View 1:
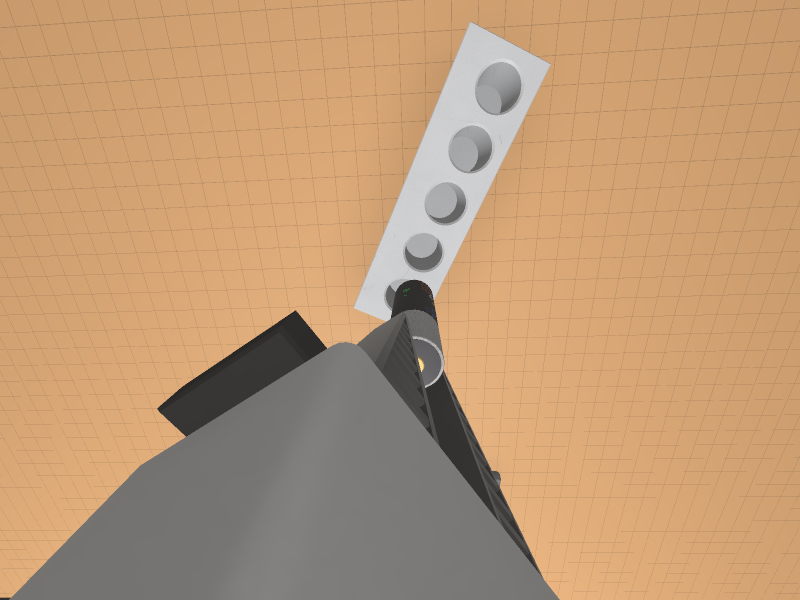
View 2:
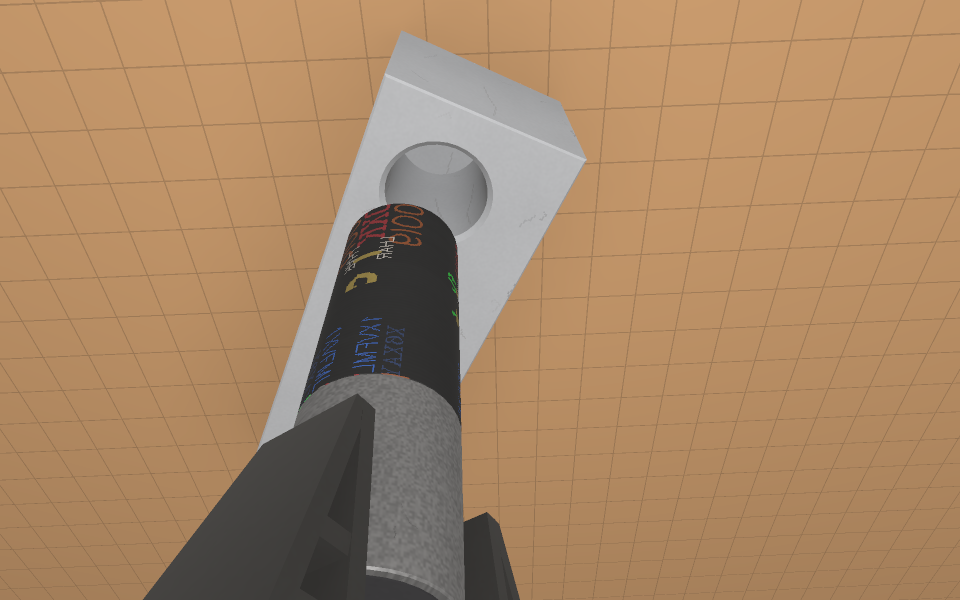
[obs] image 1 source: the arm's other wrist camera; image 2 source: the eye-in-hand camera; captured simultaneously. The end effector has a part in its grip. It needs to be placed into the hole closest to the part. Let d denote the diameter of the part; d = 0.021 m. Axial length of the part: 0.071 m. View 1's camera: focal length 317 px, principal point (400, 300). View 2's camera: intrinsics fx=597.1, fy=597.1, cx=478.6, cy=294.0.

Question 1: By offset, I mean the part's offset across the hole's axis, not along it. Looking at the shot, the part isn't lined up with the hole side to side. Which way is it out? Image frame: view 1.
Right

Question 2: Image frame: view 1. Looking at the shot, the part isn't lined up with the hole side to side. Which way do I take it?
Left

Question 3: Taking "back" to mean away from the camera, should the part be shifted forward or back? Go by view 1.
back

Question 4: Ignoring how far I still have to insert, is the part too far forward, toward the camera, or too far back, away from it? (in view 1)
It's too far forward.
